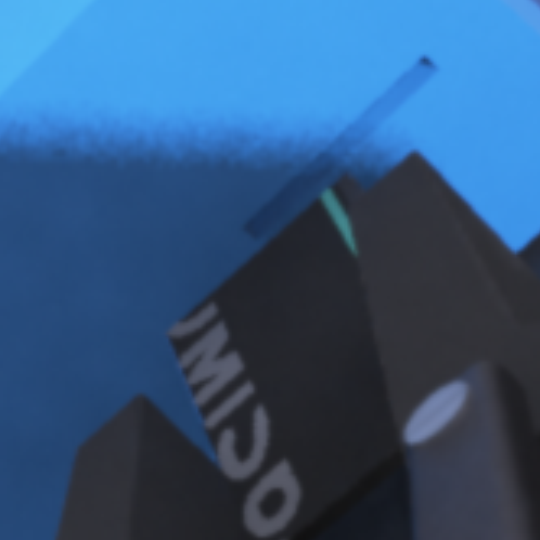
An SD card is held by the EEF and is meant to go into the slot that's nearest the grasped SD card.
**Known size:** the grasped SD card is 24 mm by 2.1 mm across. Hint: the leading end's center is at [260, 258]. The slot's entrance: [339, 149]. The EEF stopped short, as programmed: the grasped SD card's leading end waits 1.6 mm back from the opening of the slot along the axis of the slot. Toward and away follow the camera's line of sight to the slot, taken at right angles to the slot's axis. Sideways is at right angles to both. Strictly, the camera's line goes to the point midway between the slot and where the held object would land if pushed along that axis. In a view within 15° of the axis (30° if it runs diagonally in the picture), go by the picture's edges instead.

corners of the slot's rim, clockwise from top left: [240, 228], [423, 55], [440, 69], [257, 240]
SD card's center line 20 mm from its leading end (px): [327, 387]
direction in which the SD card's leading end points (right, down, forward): [-0.28, -0.52, 0.81]
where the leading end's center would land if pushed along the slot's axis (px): [256, 248]
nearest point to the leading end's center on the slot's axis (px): [344, 159]
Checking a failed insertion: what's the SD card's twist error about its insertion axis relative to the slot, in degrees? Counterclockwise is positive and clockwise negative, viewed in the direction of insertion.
-4°
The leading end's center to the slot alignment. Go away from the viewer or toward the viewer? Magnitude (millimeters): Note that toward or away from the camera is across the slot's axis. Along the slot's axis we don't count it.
6.6 mm toward
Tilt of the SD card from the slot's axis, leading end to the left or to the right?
left
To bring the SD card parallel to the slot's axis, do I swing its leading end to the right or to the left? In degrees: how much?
2° right
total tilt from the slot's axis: 3°
